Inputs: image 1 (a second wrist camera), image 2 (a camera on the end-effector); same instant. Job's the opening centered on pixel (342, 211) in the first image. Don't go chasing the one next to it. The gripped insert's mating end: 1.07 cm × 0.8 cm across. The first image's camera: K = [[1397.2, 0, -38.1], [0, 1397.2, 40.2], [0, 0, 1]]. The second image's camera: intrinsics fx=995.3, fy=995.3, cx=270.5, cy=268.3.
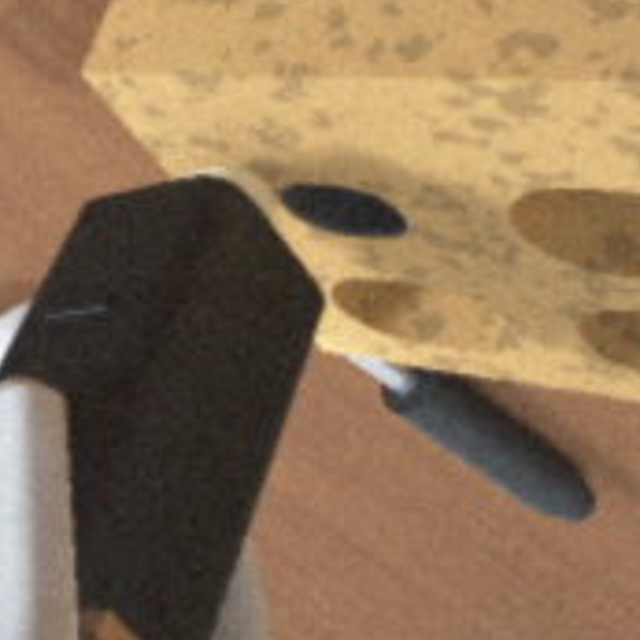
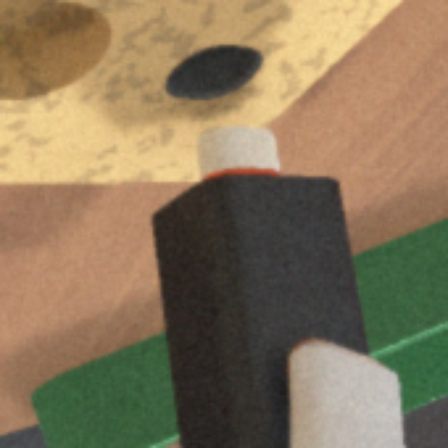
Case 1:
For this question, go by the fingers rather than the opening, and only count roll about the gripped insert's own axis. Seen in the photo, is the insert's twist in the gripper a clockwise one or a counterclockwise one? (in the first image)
It's a counterclockwise twist.
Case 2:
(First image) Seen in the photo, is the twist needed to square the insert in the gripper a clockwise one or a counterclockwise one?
It's a clockwise twist.
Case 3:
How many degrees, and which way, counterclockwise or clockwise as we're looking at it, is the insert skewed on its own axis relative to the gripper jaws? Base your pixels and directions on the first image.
7 degrees counterclockwise
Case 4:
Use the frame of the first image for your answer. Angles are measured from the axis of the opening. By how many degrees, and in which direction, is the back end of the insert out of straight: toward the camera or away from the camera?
16°, toward the camera
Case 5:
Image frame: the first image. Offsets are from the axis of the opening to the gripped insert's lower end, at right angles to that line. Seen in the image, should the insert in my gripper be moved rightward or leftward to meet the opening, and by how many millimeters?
Rightward, 11 mm
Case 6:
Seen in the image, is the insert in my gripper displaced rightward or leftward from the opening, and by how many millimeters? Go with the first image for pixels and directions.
Leftward, 11 mm
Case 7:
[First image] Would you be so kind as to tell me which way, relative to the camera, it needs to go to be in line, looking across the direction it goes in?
Away from the camera
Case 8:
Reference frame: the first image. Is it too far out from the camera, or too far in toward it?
Too far in toward the camera, 2 mm.
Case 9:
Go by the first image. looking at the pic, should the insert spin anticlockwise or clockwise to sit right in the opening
clockwise
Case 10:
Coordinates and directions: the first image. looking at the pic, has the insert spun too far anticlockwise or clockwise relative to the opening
anticlockwise
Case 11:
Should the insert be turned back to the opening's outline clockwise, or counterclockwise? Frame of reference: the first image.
clockwise
